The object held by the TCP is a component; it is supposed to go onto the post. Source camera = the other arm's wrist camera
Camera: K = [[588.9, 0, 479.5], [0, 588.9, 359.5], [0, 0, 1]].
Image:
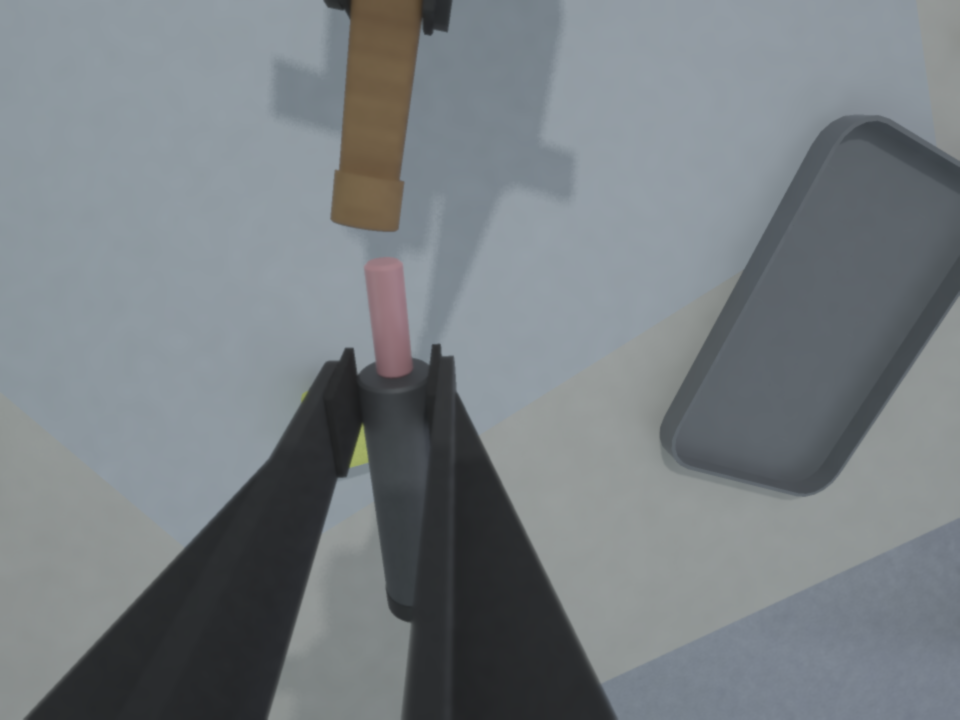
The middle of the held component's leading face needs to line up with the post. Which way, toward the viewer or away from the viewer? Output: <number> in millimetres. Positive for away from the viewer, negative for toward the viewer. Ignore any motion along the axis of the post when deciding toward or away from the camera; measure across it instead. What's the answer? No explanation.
-1

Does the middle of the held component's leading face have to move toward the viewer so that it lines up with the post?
yes

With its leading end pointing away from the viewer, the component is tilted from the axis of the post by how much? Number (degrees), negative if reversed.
-6

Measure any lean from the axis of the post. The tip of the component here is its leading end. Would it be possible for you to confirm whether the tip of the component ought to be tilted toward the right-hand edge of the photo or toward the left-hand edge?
It ought to be tilted toward the right-hand edge.

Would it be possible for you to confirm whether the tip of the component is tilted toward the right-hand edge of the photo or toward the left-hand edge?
It is tilted toward the left-hand edge.

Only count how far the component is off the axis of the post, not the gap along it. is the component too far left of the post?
yes

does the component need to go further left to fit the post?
no

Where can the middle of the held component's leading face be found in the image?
[364, 225]

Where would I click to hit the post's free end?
[383, 261]

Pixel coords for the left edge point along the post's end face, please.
[367, 262]

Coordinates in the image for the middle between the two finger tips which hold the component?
[387, 16]

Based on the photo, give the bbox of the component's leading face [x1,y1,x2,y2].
[330, 219, 398, 232]

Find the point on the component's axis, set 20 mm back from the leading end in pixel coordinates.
[377, 103]

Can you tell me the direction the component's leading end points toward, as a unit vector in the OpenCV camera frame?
[-0.17, 0.94, 0.30]

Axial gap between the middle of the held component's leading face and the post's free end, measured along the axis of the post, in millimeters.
6 mm

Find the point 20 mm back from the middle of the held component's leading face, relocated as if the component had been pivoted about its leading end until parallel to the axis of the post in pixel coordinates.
[349, 101]

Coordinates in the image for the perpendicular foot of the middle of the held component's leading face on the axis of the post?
[379, 225]

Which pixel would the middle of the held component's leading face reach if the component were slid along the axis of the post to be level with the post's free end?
[368, 261]
